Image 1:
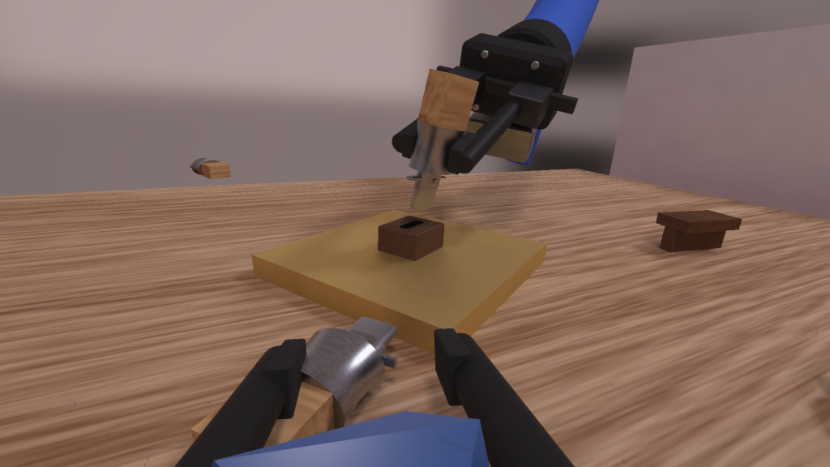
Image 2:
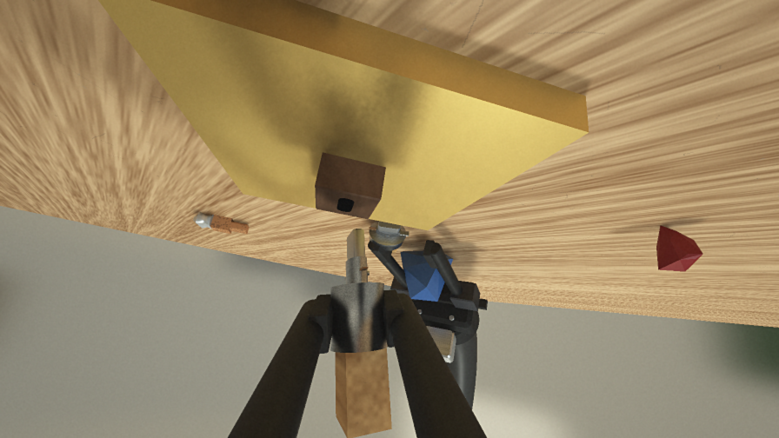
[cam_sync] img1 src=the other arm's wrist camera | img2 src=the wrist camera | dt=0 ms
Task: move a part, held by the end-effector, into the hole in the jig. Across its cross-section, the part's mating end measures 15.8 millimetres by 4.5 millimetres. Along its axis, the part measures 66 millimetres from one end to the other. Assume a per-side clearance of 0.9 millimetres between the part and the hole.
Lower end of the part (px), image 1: [421, 207]
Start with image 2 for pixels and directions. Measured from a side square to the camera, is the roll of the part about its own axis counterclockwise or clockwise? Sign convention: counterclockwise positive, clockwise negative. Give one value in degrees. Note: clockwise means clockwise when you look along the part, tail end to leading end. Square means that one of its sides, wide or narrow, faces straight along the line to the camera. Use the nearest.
-13
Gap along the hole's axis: 10.8 mm
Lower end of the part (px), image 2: [355, 233]
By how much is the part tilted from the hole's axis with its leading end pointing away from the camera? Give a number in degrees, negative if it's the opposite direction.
+3
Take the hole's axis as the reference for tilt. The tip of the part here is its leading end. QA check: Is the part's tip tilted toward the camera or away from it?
The tip is tilted 3° away from the camera.
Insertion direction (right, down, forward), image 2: [0.13, -0.95, 0.29]
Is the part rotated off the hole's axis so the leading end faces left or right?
Left
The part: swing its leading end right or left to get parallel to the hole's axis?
Right
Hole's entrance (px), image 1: [411, 224]
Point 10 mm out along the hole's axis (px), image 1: [412, 206]
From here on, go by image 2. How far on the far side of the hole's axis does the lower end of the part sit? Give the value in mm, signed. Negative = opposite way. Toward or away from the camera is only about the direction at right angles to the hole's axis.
+1.1
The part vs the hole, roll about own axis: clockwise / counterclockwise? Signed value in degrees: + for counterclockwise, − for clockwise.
-6
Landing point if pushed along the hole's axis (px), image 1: [420, 226]
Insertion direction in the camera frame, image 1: [-0.04, 0.95, 0.32]
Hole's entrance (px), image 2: [345, 205]
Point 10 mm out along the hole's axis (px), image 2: [340, 228]
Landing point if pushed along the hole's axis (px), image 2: [359, 209]
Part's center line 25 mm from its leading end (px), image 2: [357, 297]
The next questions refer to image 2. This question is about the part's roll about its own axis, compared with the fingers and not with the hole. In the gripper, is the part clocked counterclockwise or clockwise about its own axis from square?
Clockwise
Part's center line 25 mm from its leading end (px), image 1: [433, 160]
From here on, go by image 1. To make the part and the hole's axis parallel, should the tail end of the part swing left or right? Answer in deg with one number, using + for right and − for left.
-11
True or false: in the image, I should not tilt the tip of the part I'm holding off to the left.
True
